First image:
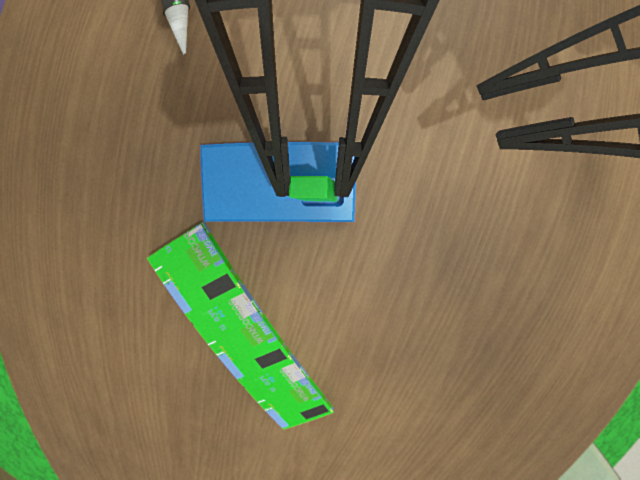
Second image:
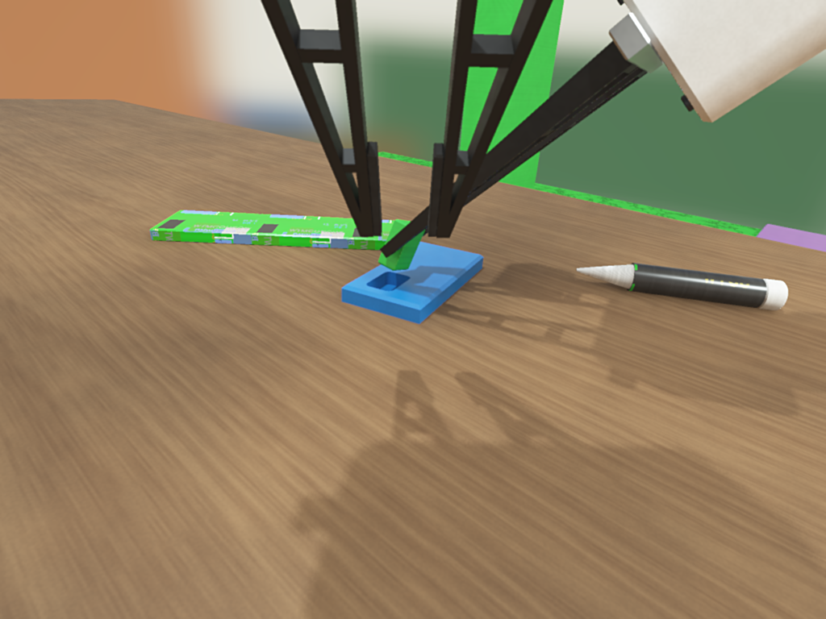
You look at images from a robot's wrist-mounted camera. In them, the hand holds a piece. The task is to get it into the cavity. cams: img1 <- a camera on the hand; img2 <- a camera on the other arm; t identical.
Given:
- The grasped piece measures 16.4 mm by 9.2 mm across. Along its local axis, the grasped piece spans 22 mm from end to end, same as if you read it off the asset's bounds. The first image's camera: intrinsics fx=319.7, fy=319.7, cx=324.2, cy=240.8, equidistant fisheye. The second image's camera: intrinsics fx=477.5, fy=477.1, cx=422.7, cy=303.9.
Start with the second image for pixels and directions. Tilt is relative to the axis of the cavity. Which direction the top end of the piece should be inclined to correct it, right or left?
It should be inclined to the left.
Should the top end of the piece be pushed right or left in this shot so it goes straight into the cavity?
Left.
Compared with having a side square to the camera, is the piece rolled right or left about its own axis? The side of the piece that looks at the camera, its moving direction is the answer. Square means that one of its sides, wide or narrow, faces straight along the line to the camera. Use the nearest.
Left
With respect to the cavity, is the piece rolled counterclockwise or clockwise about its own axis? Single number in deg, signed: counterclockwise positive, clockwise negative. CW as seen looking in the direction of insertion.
0
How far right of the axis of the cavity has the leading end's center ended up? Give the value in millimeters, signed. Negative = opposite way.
2
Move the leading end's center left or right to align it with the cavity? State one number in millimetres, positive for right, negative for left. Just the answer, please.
-2
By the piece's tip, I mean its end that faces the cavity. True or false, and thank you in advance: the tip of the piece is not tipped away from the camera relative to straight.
True
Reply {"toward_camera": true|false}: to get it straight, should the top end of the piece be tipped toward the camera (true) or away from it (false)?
{"toward_camera": true}
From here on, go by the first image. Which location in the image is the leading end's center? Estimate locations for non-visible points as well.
[321, 191]
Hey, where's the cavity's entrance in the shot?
[322, 192]
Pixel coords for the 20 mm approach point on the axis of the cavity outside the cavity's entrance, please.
[324, 199]
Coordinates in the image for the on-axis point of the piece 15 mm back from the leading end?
[312, 188]
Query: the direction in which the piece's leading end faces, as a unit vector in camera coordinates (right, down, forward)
[0.25, -0.05, 0.97]
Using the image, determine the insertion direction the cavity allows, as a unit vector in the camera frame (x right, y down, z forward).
[-0.04, -0.30, 0.95]
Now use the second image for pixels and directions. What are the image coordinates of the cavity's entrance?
[388, 280]
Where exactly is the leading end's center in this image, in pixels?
[393, 266]
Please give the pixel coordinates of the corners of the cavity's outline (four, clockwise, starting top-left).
[363, 285], [387, 270], [412, 277], [390, 292]
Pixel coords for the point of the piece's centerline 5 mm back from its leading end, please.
[397, 257]
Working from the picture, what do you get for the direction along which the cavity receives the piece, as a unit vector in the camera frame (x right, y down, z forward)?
[-0.06, 0.90, 0.43]
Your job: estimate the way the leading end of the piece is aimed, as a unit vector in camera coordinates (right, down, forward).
[-0.39, 0.88, 0.26]
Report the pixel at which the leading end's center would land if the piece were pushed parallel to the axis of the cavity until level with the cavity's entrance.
[392, 280]
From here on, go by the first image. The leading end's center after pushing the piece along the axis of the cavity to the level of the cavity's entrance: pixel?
[320, 189]
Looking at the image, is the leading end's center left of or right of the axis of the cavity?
Left
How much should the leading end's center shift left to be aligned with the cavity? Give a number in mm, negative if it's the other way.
-1
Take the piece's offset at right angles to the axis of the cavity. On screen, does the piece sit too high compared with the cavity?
Yes
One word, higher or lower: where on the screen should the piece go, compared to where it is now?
lower
